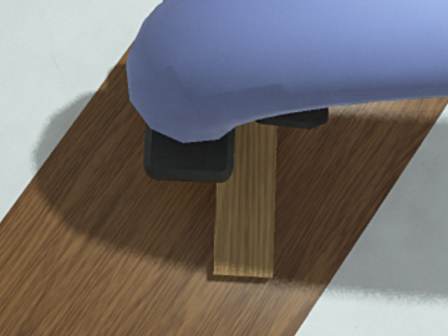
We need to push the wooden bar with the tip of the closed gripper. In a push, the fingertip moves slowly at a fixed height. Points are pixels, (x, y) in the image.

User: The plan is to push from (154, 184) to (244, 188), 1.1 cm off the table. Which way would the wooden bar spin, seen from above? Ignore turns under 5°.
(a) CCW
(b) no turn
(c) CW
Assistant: b
